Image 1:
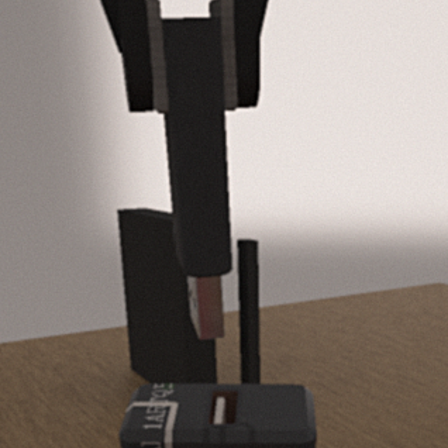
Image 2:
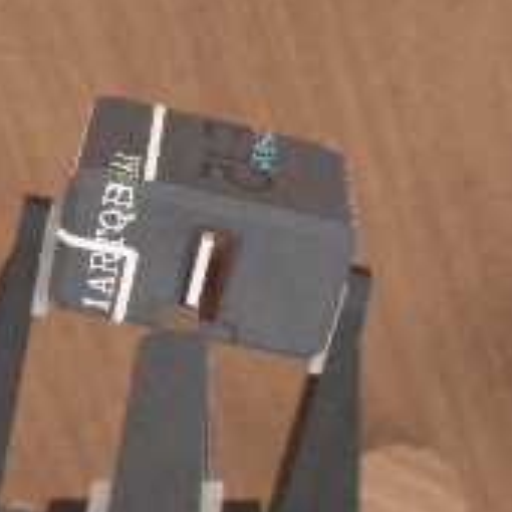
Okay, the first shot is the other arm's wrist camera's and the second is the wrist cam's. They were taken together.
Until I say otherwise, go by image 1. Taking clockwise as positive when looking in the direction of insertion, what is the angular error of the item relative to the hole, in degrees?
-13°

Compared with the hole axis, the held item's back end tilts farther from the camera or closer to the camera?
Farther

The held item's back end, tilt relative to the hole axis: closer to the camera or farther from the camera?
Farther

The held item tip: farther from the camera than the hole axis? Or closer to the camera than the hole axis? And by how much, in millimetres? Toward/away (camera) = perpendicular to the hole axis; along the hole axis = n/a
Closer, 0.8 mm

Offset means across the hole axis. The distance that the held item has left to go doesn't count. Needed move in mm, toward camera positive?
-0.8 mm

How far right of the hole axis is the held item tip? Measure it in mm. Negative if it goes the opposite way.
-2.4

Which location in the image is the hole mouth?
(223, 406)

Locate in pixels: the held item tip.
(207, 326)

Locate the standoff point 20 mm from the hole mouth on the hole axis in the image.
(220, 312)

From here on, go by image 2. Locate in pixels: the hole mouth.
(206, 277)

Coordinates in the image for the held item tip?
(180, 350)

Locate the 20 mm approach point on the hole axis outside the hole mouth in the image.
(200, 357)

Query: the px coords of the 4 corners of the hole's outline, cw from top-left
(196, 229), (236, 238), (214, 323), (176, 315)

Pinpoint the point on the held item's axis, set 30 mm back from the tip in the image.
(163, 489)

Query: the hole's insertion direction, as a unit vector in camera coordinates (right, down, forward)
[-0.01, -0.52, 0.86]

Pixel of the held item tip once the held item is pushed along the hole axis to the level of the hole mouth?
(186, 280)

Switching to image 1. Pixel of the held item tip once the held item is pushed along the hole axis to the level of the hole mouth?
(211, 409)
